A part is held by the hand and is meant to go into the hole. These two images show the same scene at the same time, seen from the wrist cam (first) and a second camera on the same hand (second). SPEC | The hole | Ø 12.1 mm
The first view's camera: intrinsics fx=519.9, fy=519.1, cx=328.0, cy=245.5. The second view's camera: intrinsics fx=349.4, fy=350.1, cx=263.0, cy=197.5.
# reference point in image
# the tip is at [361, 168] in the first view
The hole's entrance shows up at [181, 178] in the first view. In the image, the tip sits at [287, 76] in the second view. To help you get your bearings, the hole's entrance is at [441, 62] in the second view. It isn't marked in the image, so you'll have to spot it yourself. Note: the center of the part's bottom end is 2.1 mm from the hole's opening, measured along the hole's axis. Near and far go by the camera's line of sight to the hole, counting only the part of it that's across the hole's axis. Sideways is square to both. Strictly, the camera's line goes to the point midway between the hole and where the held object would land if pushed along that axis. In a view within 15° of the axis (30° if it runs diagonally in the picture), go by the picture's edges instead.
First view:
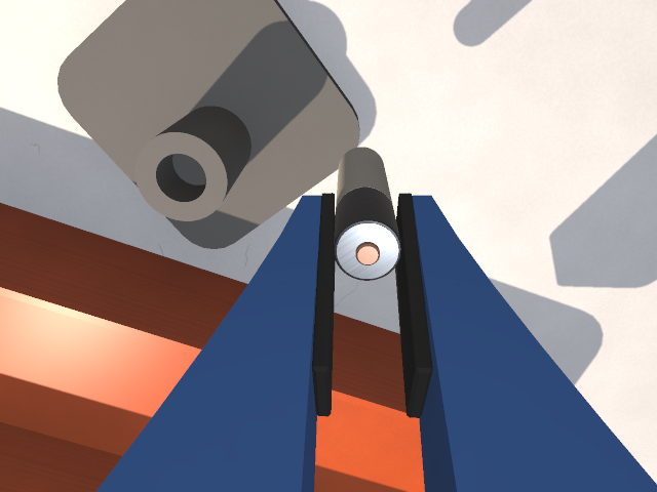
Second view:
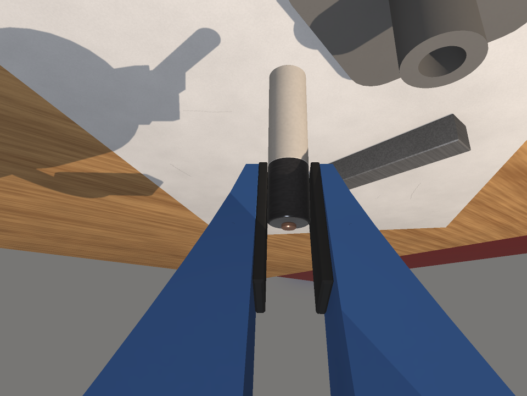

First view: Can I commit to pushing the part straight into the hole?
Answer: Not yet. Move the part 0.0367 m to the left and 0.0220 m further from the camera. Then push it straight in.
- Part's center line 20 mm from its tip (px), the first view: [363, 198]
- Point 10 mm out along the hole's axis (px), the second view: [447, 92]
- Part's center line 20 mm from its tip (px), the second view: [288, 137]
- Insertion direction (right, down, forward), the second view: [0.02, -0.94, 0.35]
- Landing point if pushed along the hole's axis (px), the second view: [287, 71]
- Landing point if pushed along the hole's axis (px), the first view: [361, 166]
